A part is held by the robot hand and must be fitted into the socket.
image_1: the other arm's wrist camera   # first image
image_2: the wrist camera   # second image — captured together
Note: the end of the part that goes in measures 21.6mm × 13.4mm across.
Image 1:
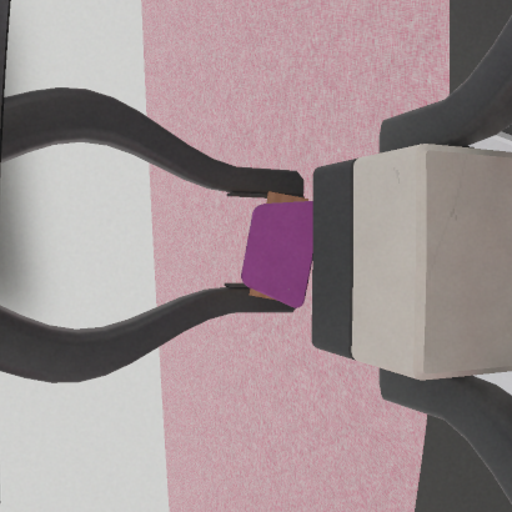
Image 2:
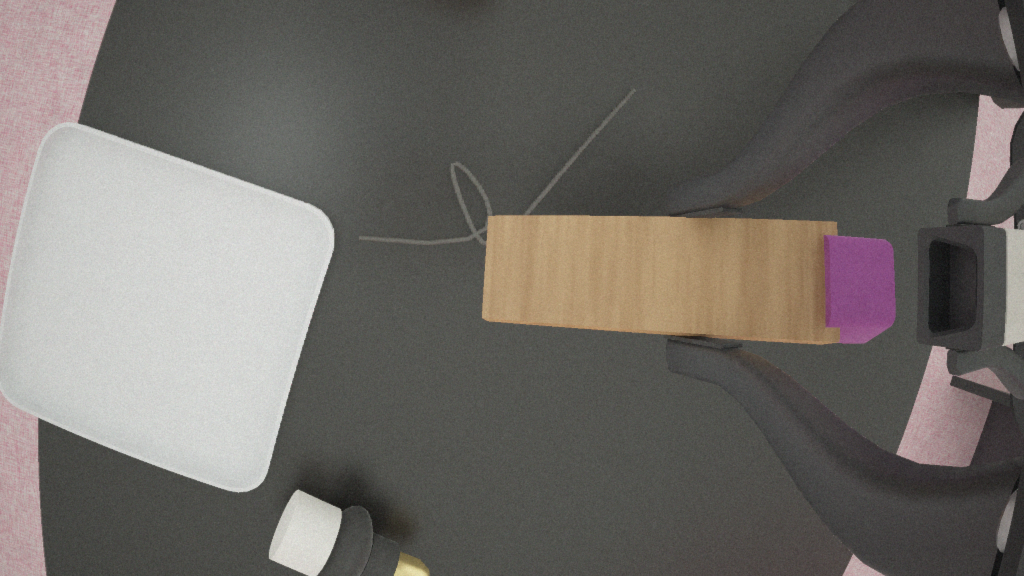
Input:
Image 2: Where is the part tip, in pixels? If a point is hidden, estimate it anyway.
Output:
(878, 287)
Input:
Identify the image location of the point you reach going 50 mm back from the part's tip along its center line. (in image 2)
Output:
(633, 275)
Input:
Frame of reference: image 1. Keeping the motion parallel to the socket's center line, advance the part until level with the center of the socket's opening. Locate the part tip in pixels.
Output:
(356, 252)
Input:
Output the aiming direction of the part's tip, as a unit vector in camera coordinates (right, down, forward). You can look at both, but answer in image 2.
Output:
[0.99, 0.04, -0.11]
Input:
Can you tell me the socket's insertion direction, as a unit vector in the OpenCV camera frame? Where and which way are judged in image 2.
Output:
[0.97, -0.02, 0.25]
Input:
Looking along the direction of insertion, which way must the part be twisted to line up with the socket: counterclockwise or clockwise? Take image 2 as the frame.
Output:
clockwise
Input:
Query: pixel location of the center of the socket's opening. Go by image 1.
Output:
(369, 257)
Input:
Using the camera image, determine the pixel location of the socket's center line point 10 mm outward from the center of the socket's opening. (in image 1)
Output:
(340, 256)
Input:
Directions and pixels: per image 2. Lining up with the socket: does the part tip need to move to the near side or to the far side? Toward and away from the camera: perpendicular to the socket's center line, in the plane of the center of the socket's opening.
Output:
Far side
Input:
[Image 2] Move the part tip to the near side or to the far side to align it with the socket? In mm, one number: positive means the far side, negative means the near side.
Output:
2.4
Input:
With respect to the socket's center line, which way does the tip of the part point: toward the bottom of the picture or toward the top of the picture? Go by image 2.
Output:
Down
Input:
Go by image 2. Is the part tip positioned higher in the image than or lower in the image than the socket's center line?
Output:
Higher
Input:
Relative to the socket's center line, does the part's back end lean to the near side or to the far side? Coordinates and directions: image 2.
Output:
Far side
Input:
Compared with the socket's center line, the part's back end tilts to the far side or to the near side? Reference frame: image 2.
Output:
Far side
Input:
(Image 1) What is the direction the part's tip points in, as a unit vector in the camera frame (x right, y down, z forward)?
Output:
[-0.10, 0.07, -0.99]
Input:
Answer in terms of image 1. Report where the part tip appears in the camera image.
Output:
(280, 250)
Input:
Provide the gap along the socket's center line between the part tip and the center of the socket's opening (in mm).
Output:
31.3 mm
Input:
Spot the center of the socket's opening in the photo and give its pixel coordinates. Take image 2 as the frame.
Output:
(949, 287)
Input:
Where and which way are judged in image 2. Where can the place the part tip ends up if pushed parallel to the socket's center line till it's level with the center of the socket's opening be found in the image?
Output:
(957, 283)
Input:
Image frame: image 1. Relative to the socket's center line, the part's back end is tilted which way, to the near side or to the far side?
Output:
Far side
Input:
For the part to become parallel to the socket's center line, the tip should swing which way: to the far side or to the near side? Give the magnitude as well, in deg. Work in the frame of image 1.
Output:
Far side, 21 deg
